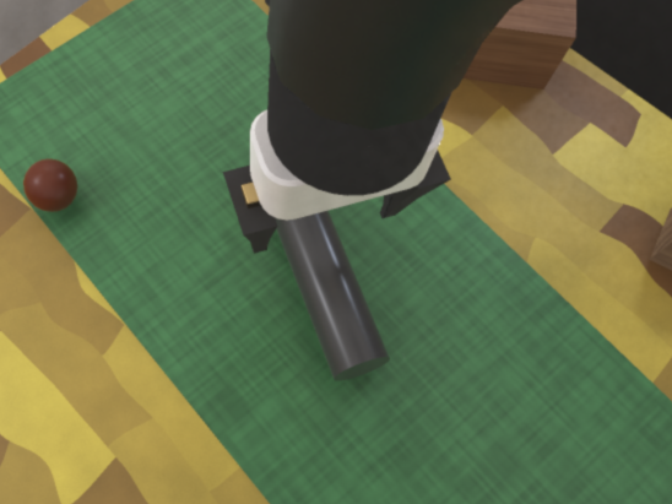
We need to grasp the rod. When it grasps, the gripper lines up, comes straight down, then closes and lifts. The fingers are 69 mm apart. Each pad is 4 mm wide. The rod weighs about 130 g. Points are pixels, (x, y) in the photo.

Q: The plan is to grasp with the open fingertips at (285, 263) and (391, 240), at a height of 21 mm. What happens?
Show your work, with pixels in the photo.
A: Way in: clear.
The fingers overlap it by 15 mm from their tips.
Width at the pads: 34 mm
Once gripped, the pads press on it about 10° from head-on.
Weight: about 130 g
Center of mass: (317, 259), 1 mm horizontally from the middle of where it's gripped
The pads can hold that.
Answer: It's held firmly, and lifts cleanly.
